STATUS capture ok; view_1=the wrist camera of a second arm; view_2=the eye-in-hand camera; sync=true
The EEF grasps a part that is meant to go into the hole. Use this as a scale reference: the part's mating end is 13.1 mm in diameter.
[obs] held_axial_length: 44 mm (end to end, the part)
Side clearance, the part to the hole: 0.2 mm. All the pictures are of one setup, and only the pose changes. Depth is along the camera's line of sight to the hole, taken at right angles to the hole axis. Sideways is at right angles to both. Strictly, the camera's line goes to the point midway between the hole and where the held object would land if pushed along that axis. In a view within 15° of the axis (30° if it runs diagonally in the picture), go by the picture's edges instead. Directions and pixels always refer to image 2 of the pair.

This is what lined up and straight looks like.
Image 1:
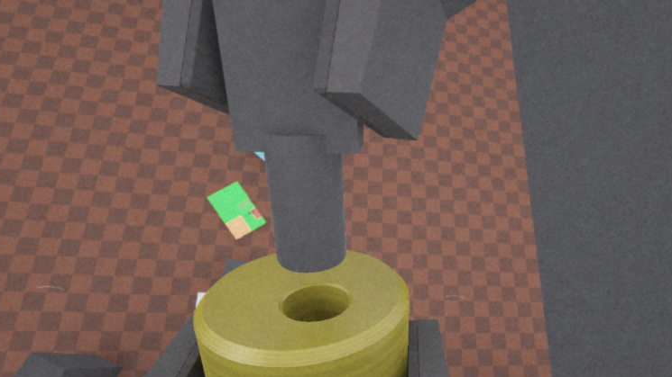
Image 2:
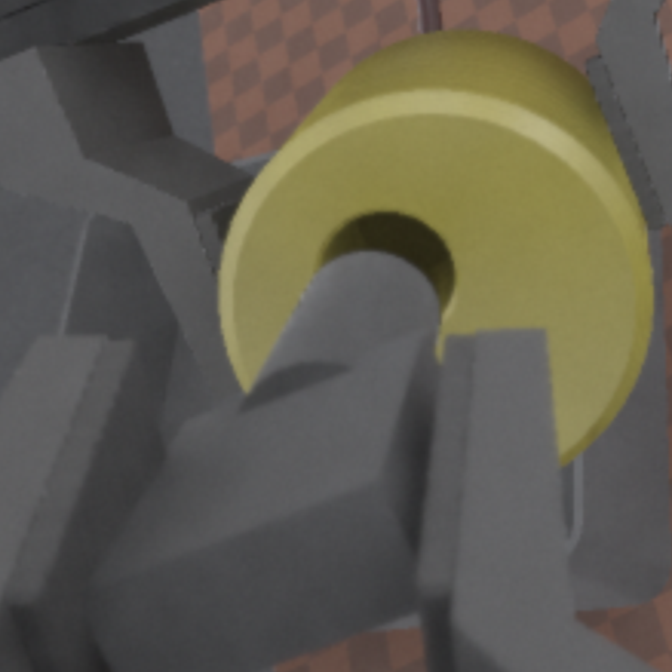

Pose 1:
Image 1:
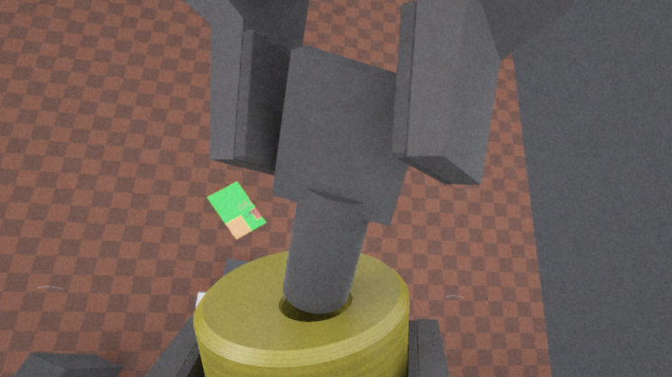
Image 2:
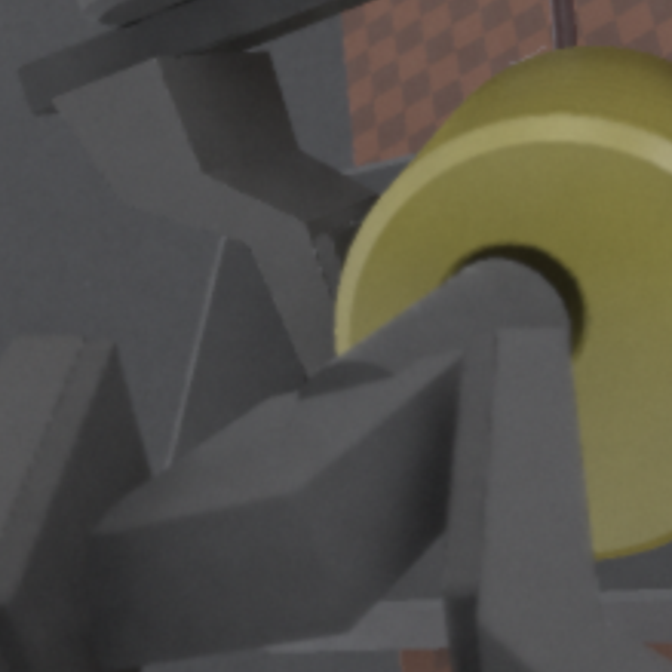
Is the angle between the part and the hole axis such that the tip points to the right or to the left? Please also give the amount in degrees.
15° right
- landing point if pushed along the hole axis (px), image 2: x=511, y=318
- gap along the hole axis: 2 mm

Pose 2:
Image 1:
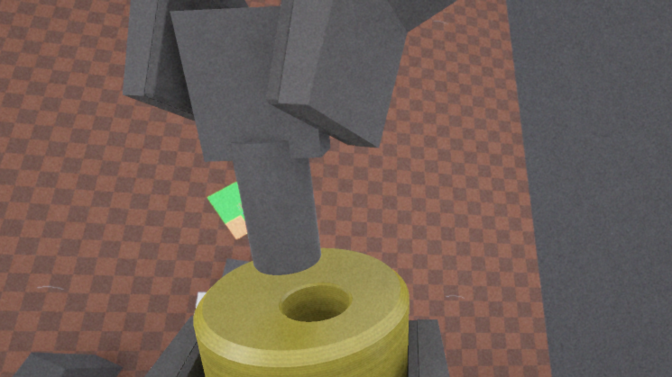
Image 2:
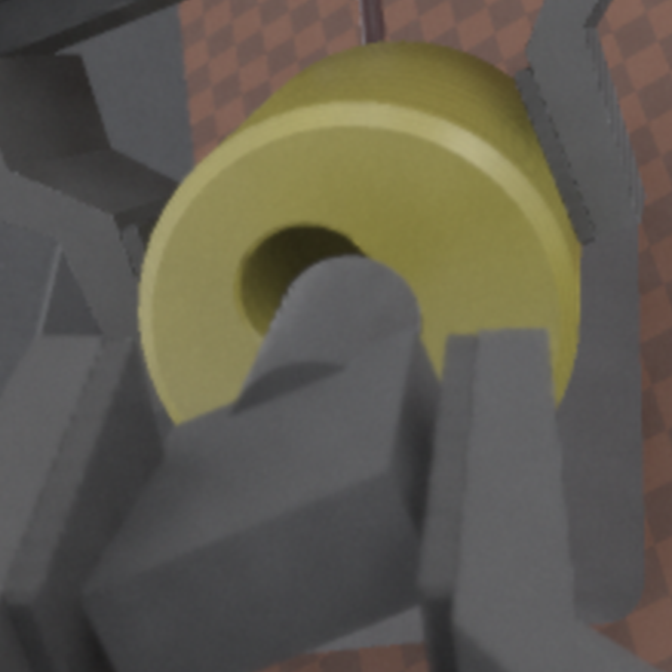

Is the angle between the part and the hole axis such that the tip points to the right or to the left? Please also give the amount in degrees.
3° left

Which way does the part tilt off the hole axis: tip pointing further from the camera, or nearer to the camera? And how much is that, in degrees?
2° further
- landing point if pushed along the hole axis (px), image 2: x=365, y=290
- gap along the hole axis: 8 mm

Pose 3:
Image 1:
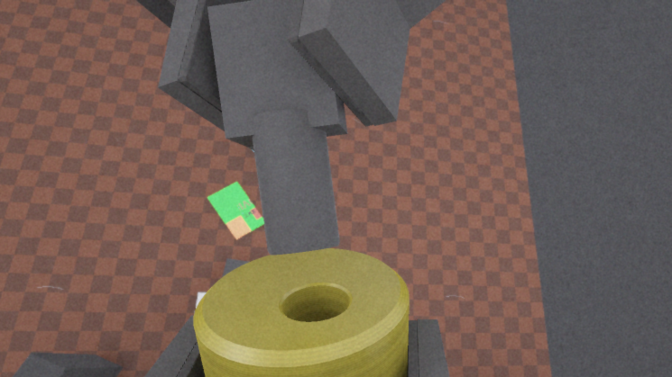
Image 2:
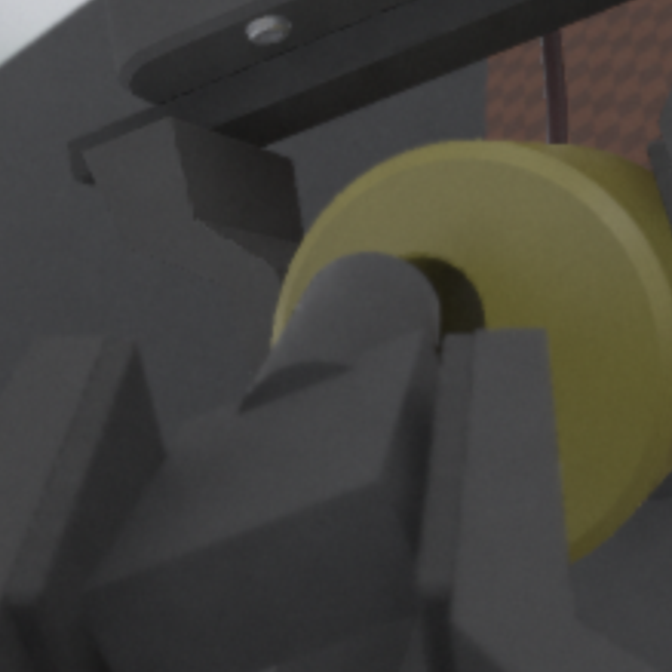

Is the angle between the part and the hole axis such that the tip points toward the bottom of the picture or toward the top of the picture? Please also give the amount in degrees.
20° up

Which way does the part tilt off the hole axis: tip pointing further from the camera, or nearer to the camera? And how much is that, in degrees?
10° further
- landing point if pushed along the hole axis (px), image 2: x=421, y=303
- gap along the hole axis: 12 mm

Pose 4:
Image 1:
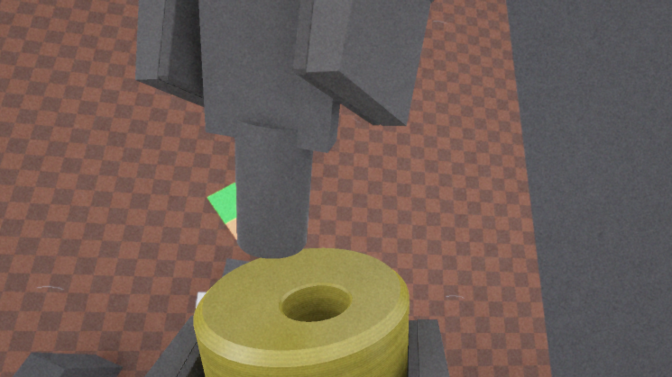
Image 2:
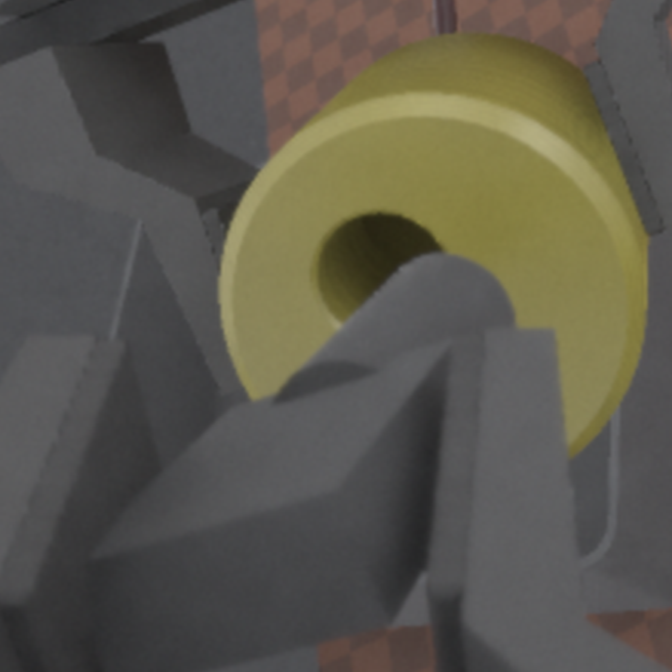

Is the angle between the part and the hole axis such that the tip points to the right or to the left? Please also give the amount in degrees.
9° right

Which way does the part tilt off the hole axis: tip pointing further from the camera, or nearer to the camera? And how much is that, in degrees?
4° nearer
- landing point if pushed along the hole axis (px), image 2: x=467, y=273
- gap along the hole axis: 12 mm
